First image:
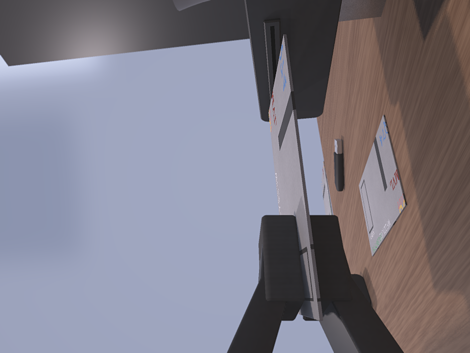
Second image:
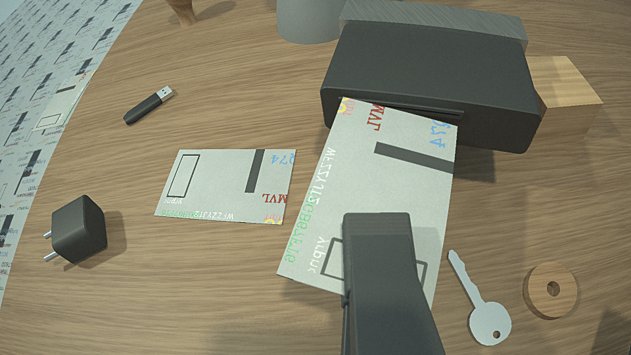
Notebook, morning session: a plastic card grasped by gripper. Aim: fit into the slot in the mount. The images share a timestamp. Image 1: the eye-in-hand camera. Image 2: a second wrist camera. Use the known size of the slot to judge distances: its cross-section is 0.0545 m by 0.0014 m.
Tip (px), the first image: (275, 80)
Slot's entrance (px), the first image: (275, 76)
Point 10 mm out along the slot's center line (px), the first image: (276, 98)
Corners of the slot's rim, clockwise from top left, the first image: (270, 28), (274, 27), (278, 110), (275, 111)
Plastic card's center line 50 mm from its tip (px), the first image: (290, 205)
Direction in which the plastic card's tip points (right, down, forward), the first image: [-0.07, -0.95, 0.30]
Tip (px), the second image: (400, 111)
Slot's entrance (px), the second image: (400, 108)
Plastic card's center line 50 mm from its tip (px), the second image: (377, 206)
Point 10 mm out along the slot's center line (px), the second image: (398, 123)
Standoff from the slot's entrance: 2 mm
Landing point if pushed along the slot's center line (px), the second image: (400, 108)
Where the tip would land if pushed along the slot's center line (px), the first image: (275, 76)
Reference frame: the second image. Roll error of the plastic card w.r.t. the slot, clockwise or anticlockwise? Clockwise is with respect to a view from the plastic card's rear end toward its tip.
Clockwise
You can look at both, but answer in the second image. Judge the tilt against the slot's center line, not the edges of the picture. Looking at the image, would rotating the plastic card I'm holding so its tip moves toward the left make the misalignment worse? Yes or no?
No
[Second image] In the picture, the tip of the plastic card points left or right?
right
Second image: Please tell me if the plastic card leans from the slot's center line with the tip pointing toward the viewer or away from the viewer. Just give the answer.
Toward
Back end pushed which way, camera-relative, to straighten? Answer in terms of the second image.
Toward the camera.
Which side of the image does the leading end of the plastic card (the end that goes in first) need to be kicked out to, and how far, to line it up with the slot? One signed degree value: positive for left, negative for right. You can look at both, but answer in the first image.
-1.8°
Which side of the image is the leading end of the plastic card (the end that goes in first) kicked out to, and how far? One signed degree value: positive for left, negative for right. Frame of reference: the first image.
1.8°
